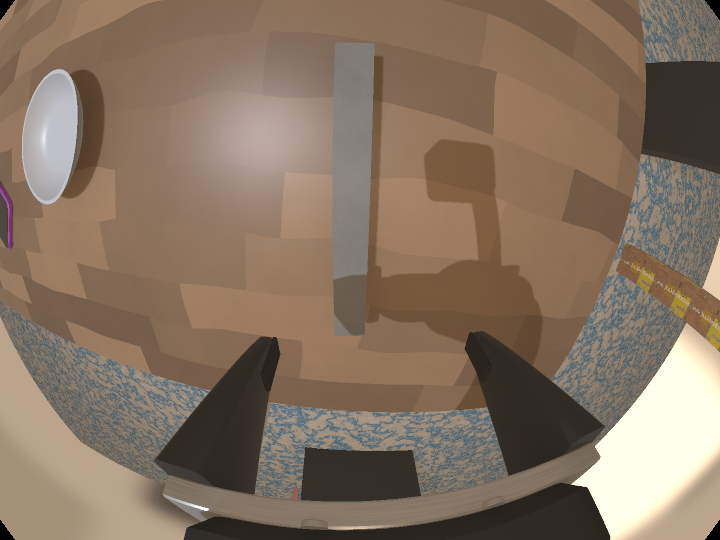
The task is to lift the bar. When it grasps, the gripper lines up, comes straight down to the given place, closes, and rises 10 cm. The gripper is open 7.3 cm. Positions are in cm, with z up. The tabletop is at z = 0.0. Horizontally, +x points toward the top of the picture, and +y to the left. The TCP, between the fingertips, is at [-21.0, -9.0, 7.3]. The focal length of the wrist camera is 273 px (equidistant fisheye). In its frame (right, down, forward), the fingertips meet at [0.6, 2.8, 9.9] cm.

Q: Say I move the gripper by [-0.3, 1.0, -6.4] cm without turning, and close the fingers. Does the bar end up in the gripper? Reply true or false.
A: true

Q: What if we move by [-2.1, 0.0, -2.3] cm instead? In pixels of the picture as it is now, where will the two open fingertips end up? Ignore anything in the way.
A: [295, 347] and [441, 343]

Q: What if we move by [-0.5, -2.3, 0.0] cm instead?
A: [338, 355] and [509, 343]
